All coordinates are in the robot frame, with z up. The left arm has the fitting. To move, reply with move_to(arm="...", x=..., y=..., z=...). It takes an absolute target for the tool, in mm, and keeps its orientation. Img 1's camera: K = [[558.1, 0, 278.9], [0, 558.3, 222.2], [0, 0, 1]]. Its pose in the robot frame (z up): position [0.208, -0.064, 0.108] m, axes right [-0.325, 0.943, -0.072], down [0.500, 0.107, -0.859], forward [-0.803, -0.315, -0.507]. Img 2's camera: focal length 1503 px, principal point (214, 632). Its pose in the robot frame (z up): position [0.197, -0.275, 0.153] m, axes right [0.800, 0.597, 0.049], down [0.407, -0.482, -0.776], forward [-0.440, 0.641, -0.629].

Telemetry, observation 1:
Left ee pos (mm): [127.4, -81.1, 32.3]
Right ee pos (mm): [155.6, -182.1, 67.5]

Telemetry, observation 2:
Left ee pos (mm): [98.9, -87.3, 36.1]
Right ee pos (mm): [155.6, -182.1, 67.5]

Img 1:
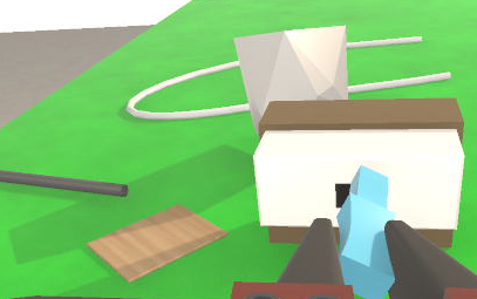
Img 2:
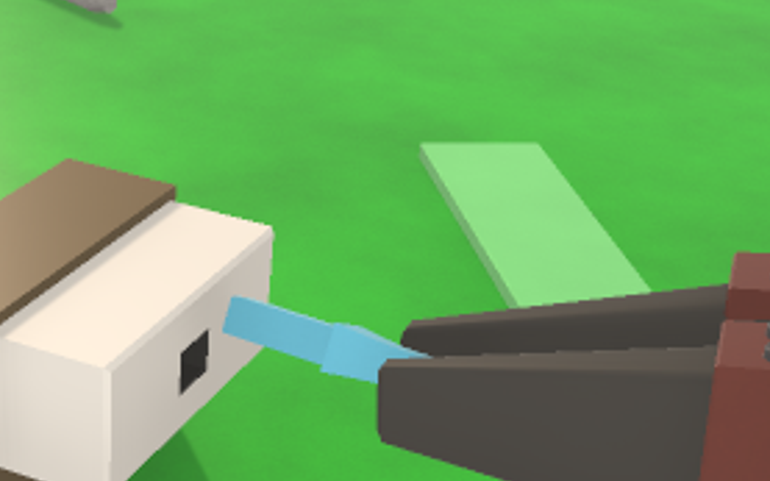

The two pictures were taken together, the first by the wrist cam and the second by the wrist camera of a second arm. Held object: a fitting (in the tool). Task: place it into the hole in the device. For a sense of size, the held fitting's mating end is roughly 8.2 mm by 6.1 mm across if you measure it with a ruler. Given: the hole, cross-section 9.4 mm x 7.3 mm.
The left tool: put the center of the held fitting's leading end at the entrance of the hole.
move_to(arm="left", x=94.9, y=-92.8, z=28.3)
